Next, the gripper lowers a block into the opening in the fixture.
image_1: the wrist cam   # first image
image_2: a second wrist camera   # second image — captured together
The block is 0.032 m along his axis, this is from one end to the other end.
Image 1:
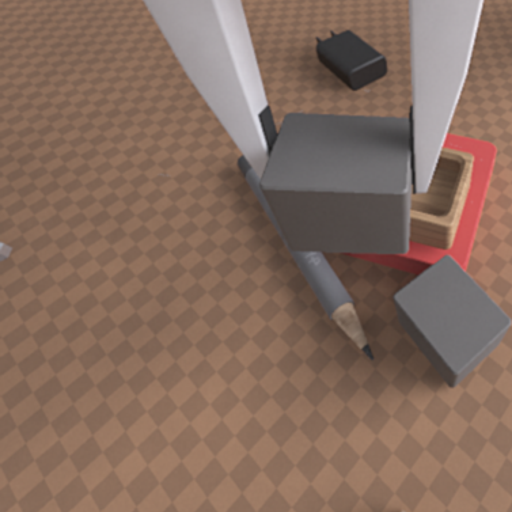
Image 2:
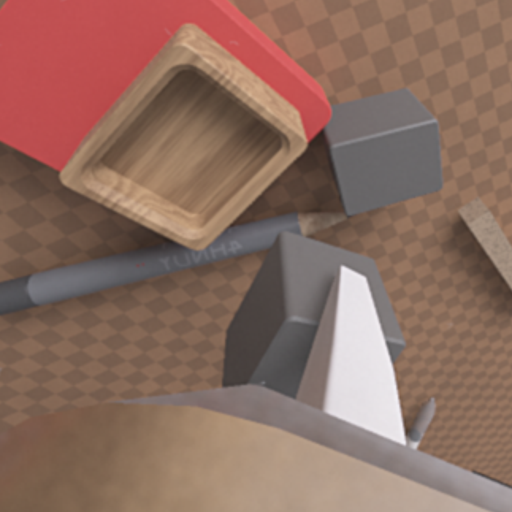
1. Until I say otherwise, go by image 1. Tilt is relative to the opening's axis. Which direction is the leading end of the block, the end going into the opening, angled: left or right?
left
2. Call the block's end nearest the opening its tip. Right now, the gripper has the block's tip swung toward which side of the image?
Left
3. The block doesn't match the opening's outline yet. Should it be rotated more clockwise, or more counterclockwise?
It should be rotated more clockwise.
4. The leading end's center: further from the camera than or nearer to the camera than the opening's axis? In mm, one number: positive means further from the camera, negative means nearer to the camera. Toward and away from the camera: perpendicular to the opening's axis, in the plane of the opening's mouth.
-34
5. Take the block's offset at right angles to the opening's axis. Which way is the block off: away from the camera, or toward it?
toward
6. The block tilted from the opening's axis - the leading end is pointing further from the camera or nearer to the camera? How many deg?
2° nearer
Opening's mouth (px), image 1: (410, 175)
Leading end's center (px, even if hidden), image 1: (355, 216)
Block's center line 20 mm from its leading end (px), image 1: (347, 177)
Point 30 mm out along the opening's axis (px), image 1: (406, 127)
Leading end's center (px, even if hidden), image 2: (301, 295)
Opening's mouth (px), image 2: (191, 161)
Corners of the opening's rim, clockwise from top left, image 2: (184, 65), (288, 145), (196, 237), (83, 178)
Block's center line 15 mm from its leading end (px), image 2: (306, 334)
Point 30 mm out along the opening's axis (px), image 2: (178, 225)
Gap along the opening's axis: 25 mm
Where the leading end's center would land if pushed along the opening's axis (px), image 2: (292, 240)
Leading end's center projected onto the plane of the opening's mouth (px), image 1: (366, 249)
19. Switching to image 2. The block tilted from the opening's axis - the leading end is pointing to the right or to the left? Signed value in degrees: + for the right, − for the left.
2
